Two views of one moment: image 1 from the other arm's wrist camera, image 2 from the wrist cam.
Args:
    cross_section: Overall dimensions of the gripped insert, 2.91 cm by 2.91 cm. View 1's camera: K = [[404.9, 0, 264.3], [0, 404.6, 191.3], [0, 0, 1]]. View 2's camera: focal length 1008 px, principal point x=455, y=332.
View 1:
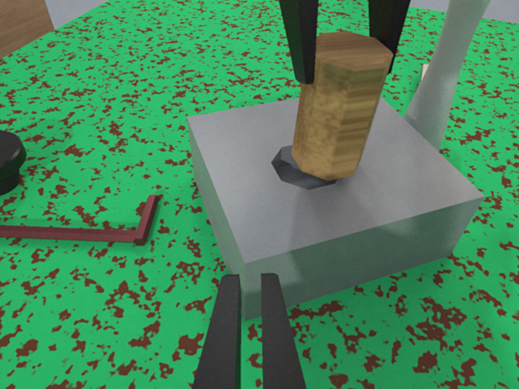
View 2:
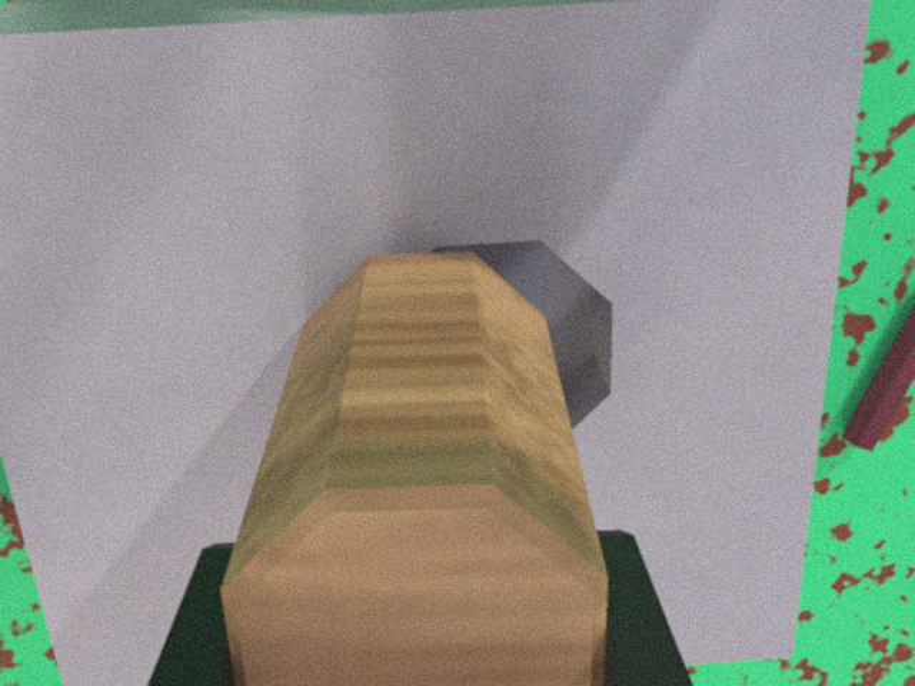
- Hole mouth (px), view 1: x=307, y=164
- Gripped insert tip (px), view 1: x=325, y=159
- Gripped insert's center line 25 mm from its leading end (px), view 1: x=336, y=112
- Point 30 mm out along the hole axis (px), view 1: x=315, y=107
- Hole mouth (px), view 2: x=491, y=357
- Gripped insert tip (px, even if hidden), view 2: x=425, y=360
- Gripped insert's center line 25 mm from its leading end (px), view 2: x=422, y=466
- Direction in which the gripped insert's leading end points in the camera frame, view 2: [-0.01, -0.41, 0.91]
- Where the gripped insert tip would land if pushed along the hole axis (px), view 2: x=425, y=354
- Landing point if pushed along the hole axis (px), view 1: x=324, y=162
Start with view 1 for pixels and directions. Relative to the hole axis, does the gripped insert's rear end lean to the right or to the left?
Right
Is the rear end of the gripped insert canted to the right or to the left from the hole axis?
Right
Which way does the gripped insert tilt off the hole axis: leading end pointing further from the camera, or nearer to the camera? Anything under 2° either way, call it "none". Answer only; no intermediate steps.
none
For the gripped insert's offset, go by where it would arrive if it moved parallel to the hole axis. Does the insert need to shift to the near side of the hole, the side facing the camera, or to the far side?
near
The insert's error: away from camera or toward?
Away from the camera.
